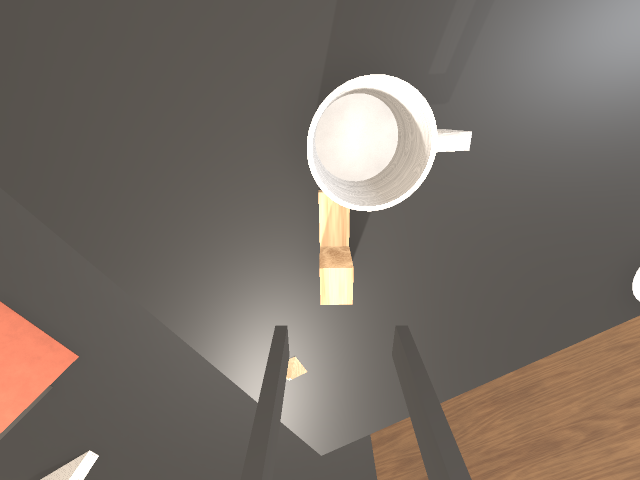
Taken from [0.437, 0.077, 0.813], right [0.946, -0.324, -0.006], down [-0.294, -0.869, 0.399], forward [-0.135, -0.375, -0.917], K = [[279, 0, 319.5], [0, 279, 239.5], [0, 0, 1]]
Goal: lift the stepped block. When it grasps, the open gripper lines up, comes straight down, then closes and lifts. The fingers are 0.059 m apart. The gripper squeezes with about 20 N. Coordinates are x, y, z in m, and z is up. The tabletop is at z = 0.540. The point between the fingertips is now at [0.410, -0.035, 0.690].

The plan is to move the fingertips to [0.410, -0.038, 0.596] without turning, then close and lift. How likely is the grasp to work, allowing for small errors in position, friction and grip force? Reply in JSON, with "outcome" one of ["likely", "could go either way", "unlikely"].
{"outcome": "could go either way"}

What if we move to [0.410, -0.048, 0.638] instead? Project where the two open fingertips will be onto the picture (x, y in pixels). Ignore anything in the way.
[302, 302] and [380, 302]

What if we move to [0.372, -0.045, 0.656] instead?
[249, 328] and [332, 328]

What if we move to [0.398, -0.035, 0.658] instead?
[277, 309] and [364, 309]

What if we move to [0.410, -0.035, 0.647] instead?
[295, 295] and [378, 295]

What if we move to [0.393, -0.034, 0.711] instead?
[252, 376] and [369, 376]

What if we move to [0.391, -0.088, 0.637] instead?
[297, 345] and [369, 345]

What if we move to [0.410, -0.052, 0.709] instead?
[296, 388] and [408, 388]

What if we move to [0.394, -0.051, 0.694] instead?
[272, 371] and [373, 371]
